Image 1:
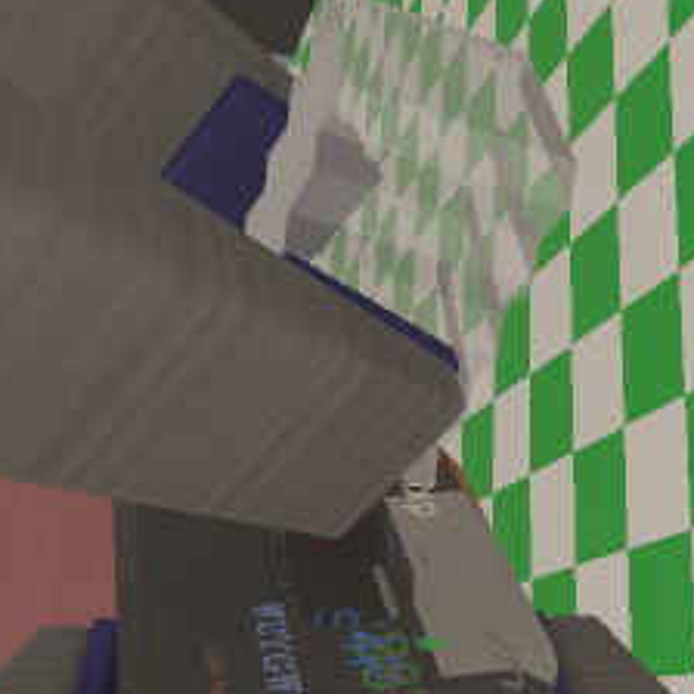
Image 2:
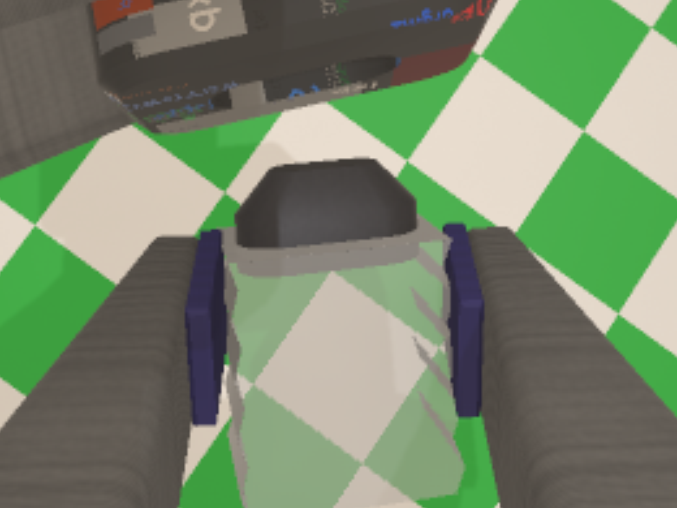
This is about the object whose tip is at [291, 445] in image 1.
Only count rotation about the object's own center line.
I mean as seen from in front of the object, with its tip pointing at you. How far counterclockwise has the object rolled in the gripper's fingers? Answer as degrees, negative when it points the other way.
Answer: 10
